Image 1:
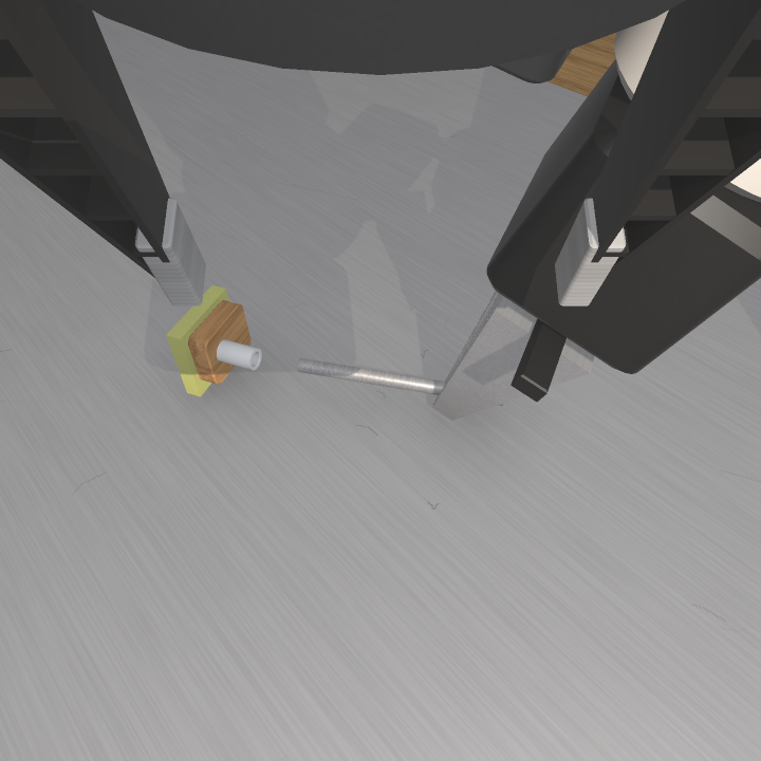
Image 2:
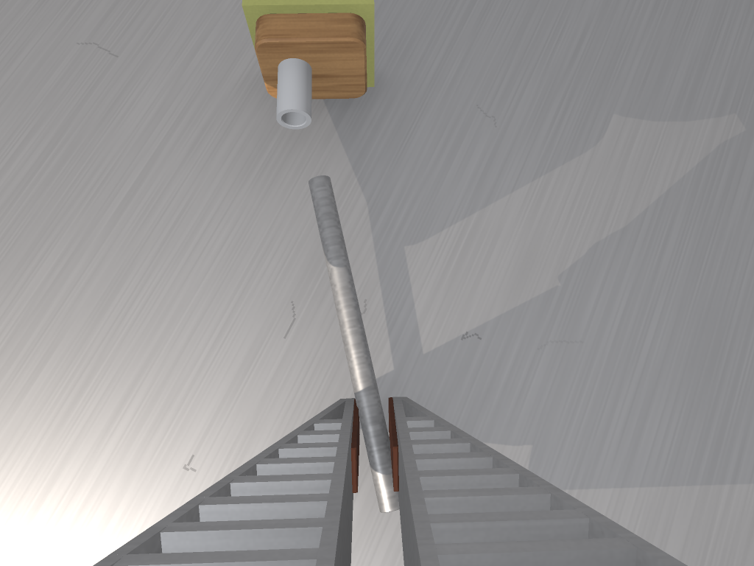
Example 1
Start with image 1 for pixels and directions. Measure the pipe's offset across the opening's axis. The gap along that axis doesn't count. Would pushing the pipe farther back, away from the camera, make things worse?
Yes
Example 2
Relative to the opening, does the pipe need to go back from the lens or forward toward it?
Forward toward the lens, 7.2 mm.
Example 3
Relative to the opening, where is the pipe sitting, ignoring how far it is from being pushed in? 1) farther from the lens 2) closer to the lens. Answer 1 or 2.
1
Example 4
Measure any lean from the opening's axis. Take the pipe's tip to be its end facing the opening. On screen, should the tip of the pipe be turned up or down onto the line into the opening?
up
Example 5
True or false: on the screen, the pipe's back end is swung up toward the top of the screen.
True
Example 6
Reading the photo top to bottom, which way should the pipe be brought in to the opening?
Toward the bottom
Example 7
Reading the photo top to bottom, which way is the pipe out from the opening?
Toward the top
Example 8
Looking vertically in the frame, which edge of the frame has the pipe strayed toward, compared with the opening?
The top edge
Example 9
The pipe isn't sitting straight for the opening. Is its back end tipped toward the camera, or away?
Away
